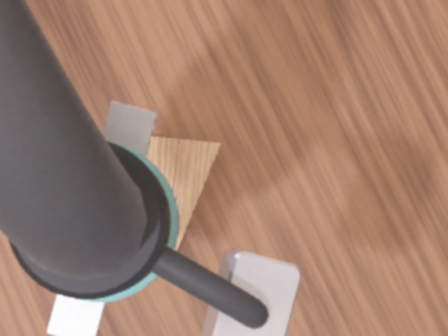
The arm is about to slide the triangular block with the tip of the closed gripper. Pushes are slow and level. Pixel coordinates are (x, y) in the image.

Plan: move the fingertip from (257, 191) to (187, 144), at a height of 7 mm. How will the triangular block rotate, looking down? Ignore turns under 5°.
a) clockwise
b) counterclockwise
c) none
b

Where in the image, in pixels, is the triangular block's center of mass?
(177, 183)

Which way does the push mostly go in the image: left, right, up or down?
left
